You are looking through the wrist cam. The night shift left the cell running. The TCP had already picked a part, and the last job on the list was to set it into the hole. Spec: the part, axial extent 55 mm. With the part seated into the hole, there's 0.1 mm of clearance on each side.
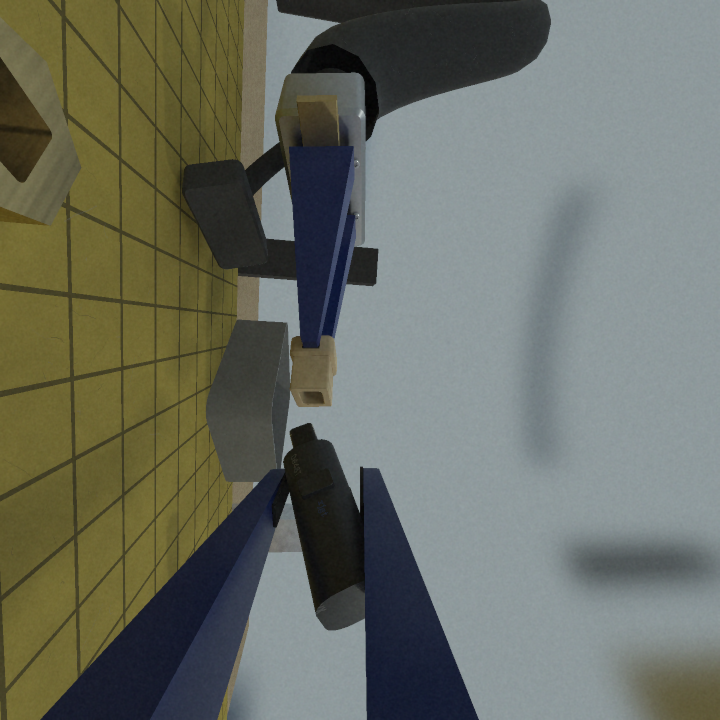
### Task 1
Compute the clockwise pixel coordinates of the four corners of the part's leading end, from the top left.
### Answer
(288, 429), (311, 421), (318, 441), (297, 449)
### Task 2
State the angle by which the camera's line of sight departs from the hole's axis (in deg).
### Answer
66 deg
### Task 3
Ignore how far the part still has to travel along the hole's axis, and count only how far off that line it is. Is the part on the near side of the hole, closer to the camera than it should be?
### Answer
Yes
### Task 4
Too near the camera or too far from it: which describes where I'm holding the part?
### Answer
Too near the camera.
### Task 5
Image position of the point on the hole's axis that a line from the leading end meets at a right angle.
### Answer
(308, 440)
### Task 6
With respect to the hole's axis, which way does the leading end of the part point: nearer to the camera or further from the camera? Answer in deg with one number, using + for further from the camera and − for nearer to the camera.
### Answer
27
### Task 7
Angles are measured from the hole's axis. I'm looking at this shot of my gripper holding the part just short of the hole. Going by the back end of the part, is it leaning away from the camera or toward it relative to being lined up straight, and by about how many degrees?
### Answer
Toward the camera, 27°
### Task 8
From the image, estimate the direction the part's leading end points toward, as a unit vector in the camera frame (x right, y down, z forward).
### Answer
[-0.35, -0.54, 0.76]
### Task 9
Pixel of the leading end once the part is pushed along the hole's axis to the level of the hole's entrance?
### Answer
(307, 393)
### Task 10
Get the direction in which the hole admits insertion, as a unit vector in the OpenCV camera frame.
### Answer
[-0.01, -0.86, 0.51]
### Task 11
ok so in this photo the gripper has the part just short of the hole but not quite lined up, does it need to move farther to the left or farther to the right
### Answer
farther to the right
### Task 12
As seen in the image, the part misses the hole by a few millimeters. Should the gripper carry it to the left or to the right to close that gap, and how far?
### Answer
To the right, 1.9 mm
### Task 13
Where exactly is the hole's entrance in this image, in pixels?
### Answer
(311, 398)
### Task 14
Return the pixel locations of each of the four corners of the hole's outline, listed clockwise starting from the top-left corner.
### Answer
(298, 392), (321, 391), (324, 404), (303, 404)
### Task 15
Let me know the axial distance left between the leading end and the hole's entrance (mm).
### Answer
16.9 mm
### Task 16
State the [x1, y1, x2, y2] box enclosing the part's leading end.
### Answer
[288, 421, 318, 449]
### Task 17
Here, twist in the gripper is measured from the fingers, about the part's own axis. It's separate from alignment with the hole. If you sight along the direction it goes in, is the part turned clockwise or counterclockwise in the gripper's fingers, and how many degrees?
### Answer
Counterclockwise, 8 degrees
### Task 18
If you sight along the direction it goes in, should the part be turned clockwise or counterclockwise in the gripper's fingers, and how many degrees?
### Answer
Clockwise, 8 degrees
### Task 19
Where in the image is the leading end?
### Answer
(303, 436)
